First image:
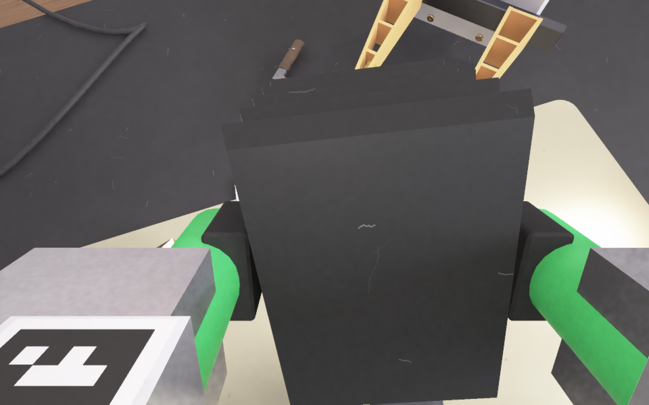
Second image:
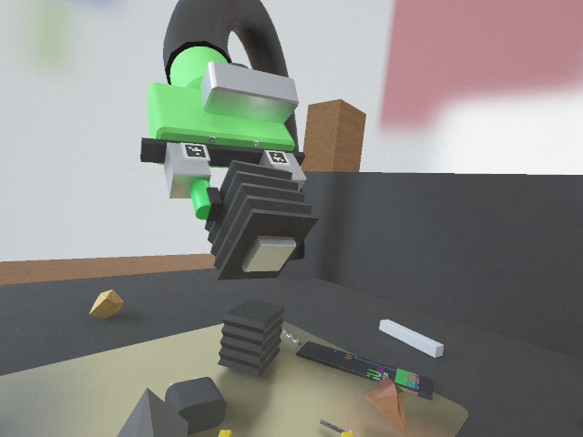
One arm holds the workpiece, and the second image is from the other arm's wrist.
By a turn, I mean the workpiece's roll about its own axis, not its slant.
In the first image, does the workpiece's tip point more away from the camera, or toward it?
away

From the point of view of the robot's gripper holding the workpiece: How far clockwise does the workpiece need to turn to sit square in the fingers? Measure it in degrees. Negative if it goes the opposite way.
7

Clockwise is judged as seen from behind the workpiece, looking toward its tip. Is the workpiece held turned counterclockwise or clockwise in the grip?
counterclockwise

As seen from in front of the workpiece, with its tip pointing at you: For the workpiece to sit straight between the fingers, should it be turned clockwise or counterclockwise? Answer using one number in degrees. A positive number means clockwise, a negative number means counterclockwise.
-7

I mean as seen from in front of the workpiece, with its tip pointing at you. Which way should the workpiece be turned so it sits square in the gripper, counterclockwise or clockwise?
counterclockwise
